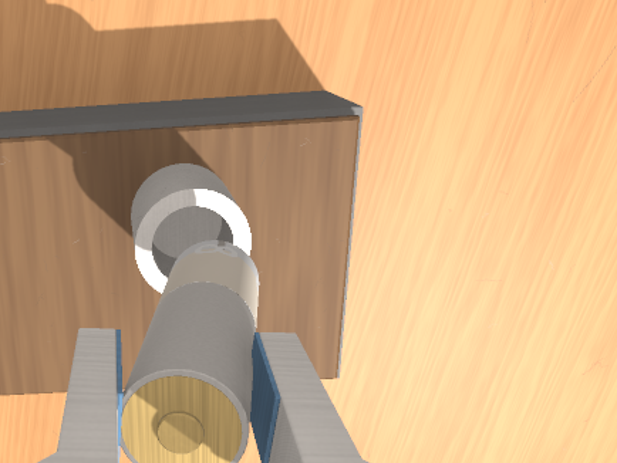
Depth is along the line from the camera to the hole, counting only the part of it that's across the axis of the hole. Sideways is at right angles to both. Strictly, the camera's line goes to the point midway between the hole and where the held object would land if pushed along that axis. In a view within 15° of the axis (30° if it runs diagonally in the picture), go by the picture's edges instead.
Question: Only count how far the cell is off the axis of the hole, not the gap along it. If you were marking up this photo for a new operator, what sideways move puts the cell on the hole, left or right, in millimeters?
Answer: Left, 1.8 mm
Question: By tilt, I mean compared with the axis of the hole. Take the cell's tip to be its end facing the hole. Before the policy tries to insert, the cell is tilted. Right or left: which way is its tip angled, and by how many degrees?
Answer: Right, 11 degrees
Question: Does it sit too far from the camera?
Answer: Yes.
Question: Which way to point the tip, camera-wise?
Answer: Toward the camera.
